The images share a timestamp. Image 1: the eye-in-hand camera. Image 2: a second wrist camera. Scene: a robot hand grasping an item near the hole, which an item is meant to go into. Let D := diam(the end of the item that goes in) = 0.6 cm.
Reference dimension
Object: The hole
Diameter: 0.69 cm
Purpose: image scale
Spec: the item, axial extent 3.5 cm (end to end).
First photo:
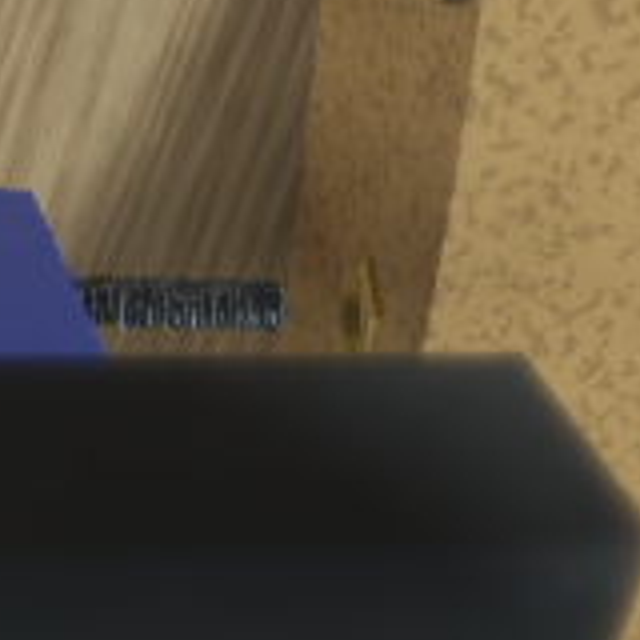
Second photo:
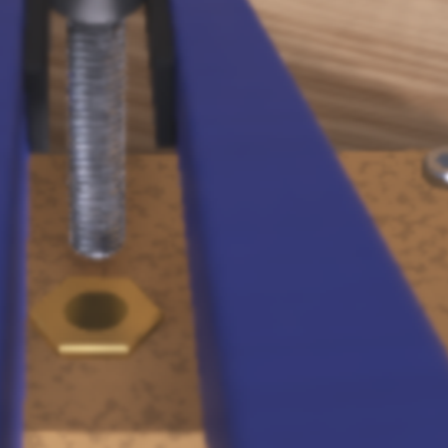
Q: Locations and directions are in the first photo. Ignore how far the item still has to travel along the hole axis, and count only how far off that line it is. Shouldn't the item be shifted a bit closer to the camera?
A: Yes
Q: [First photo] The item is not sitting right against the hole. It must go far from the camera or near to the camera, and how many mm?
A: Near to the camera, by 1.7 mm.
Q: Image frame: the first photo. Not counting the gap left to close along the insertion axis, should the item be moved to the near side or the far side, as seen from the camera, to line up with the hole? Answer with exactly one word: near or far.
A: near
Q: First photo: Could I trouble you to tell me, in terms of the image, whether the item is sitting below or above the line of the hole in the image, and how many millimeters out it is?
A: Above, 1.2 mm
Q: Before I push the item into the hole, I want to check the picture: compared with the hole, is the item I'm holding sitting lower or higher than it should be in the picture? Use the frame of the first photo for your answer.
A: higher
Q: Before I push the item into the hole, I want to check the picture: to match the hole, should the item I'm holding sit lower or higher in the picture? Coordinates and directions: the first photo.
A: lower
